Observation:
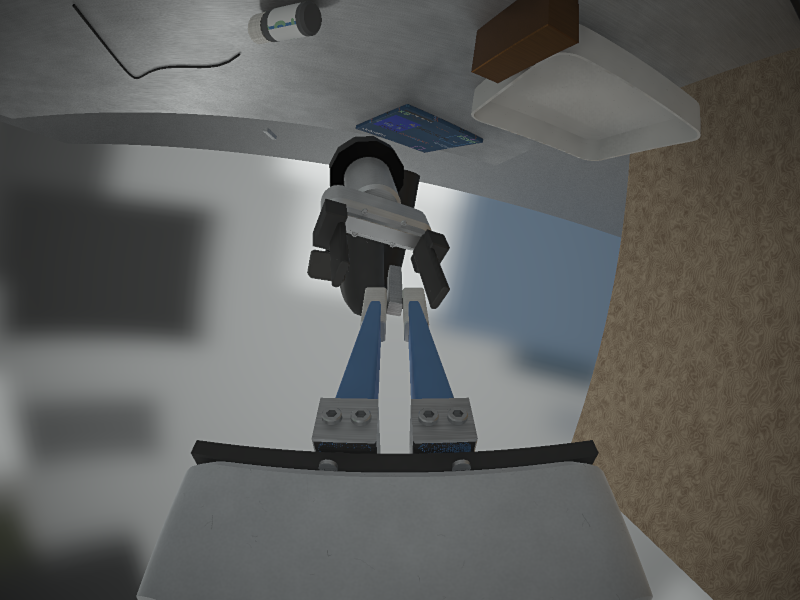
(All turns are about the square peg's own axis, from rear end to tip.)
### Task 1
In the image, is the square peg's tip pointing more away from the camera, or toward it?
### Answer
away
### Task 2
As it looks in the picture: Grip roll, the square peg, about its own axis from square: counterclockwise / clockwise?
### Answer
clockwise
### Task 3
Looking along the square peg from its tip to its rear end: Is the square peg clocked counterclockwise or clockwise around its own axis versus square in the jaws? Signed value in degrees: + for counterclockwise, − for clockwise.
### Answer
11
